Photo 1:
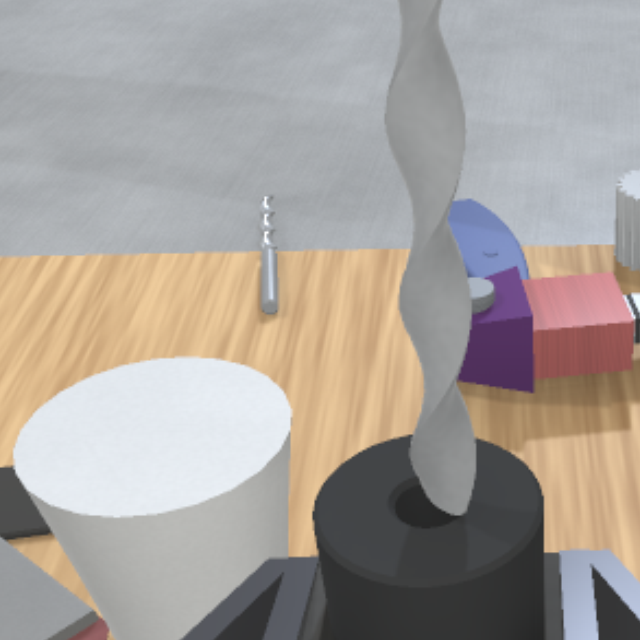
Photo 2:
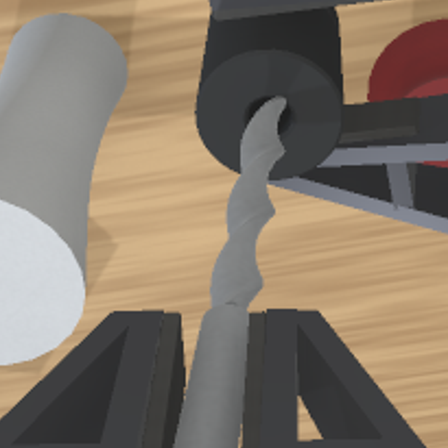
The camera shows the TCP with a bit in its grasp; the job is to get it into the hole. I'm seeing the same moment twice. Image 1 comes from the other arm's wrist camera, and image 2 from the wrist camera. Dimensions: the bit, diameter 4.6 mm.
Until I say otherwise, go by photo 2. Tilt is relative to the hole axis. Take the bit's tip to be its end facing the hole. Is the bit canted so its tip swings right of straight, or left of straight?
Right
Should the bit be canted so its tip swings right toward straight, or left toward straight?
Left
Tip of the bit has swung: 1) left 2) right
2
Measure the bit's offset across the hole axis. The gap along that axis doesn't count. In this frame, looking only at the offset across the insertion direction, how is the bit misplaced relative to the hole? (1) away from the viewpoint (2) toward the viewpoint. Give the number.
2
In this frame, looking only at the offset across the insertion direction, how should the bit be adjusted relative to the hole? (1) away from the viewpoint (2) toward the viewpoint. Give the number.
1
